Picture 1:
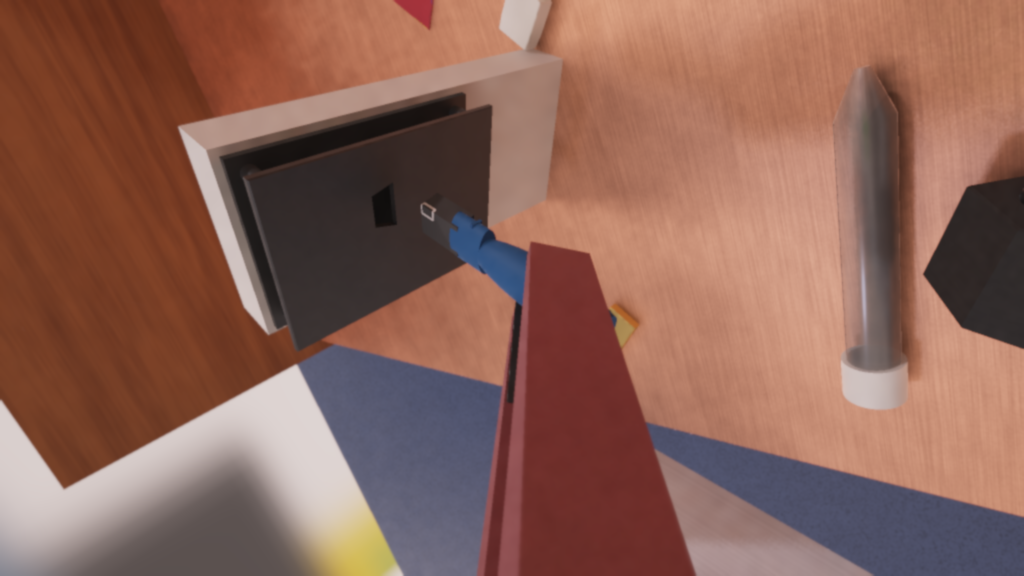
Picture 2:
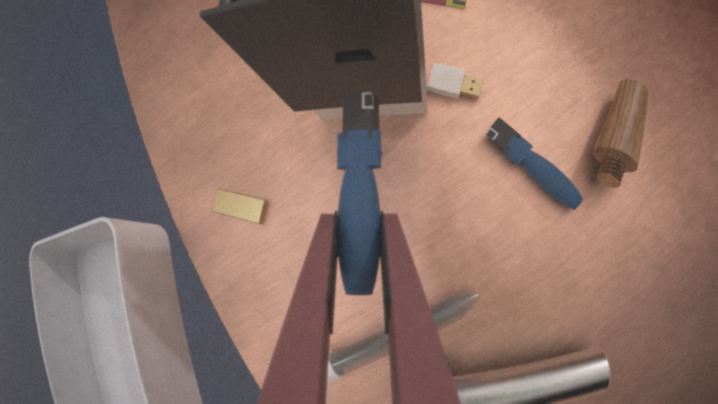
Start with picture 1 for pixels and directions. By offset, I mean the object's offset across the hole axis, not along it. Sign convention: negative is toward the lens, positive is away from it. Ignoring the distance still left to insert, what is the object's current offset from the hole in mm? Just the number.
5.4

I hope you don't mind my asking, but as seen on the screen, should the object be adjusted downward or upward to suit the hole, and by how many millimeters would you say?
Downward, 6.3 mm
